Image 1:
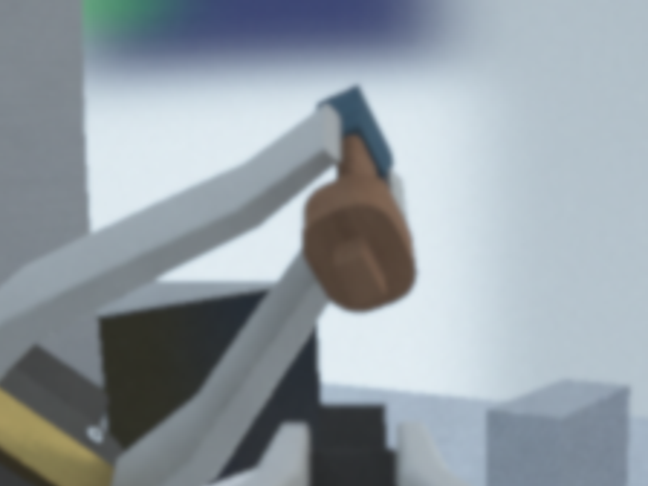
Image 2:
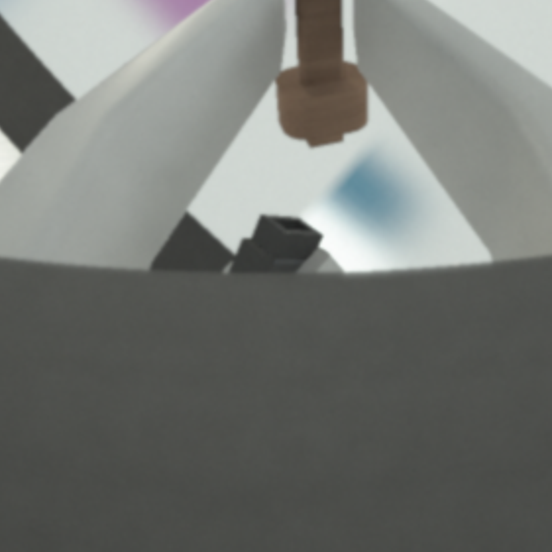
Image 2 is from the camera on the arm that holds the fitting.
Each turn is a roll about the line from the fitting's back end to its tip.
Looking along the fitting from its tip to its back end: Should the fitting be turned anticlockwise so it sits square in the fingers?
Yes
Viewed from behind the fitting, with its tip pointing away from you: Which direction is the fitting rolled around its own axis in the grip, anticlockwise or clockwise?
Anticlockwise
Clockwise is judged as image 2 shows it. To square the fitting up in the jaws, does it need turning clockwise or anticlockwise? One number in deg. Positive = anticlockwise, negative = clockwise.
-17
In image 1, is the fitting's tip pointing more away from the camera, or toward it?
Toward
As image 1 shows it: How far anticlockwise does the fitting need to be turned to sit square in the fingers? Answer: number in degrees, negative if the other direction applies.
17
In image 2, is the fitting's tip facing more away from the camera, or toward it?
Away
